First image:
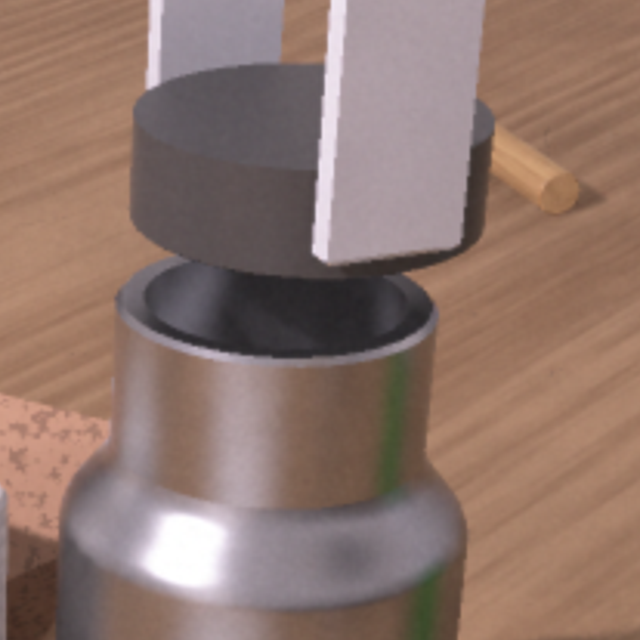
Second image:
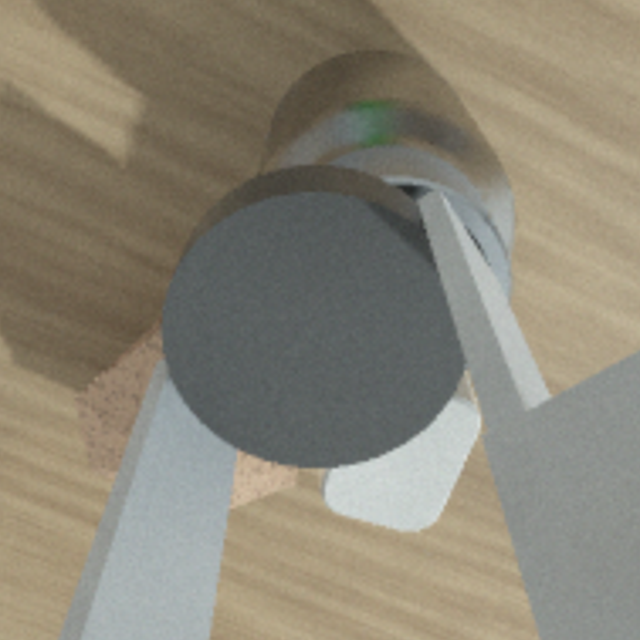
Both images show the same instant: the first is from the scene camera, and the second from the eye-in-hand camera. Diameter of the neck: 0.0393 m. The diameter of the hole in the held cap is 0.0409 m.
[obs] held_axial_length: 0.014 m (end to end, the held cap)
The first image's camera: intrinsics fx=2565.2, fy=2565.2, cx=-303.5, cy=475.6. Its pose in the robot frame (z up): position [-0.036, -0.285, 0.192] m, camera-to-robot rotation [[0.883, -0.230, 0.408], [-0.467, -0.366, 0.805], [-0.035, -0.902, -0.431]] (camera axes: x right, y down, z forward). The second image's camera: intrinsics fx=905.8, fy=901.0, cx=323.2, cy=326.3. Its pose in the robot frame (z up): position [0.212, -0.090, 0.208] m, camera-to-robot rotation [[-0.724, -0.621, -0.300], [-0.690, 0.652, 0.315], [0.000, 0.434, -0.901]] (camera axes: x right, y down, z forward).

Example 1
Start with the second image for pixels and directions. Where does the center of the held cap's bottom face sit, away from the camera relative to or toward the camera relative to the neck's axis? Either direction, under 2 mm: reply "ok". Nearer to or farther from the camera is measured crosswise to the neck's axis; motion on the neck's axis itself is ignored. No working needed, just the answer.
Toward

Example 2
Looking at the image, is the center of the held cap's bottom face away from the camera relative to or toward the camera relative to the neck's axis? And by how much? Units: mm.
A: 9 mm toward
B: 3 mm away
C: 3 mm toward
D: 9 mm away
C

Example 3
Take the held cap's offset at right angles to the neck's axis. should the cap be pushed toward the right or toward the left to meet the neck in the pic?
toward the right

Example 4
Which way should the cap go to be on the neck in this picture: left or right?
right
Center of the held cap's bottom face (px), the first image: (304, 217)
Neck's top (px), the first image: (275, 298)
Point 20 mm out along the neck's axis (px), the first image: (285, 144)
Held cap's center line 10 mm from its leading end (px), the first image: (309, 141)
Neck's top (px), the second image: (393, 294)
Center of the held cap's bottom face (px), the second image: (316, 301)
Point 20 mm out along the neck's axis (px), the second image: (402, 350)
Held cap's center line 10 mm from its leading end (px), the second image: (316, 329)
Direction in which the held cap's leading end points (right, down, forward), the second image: [0.00, -0.43, 0.90]
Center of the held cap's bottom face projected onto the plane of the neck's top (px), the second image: (317, 285)
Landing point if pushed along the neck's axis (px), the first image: (300, 265)

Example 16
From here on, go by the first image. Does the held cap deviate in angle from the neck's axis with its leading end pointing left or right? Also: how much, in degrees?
0 degrees

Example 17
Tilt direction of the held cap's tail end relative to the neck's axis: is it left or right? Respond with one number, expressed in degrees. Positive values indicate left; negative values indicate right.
0
